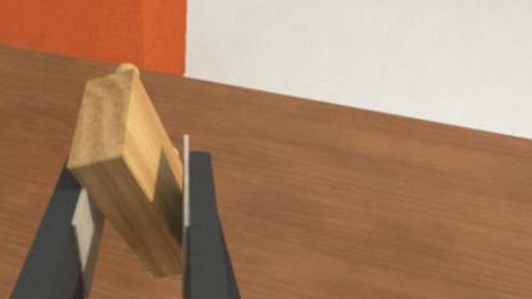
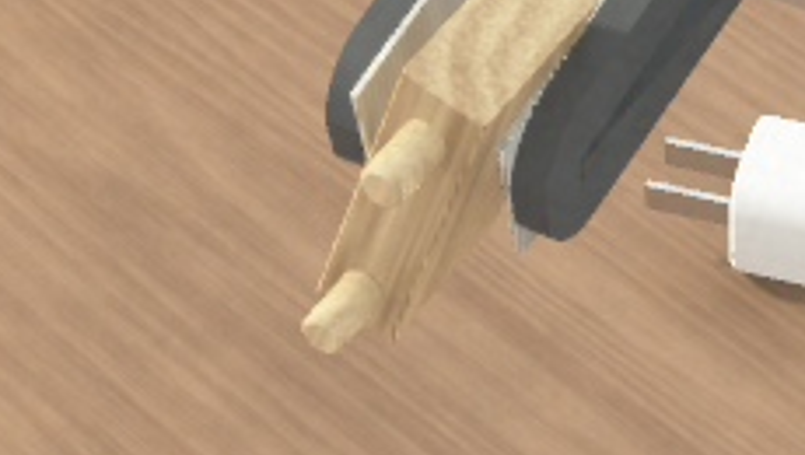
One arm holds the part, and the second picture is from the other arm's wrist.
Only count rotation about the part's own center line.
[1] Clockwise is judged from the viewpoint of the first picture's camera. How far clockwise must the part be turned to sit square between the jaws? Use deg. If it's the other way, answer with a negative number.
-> +20

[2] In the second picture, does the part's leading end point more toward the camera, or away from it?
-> Toward

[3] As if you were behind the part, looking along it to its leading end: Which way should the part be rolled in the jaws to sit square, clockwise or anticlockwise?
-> Clockwise

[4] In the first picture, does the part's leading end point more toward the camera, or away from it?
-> Away

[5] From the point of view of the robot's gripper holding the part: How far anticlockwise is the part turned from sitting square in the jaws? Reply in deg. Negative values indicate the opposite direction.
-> +20

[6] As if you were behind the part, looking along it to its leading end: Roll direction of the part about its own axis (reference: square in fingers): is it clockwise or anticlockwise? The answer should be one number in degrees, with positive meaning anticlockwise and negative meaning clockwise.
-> +20
